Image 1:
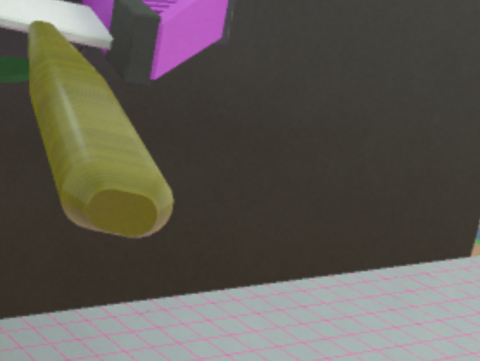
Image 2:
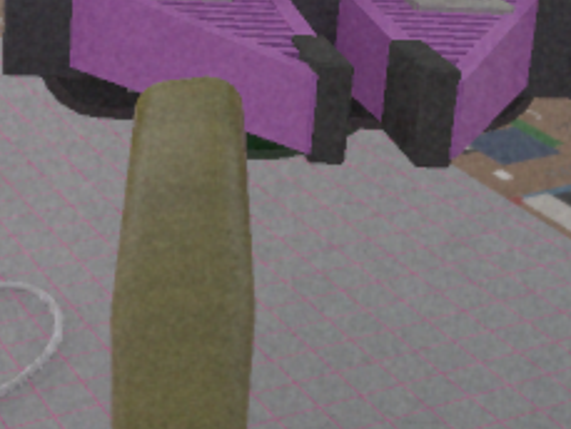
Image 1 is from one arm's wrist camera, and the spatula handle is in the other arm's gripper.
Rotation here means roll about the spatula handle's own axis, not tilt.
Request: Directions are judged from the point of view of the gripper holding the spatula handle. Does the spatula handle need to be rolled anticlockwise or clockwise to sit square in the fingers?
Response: Clockwise

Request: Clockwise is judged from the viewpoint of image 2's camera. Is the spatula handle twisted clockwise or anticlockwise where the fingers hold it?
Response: Anticlockwise

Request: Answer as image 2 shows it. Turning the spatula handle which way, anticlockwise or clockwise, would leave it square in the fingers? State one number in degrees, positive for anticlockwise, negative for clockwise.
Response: -7

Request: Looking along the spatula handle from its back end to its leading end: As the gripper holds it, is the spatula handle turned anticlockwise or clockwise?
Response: Anticlockwise
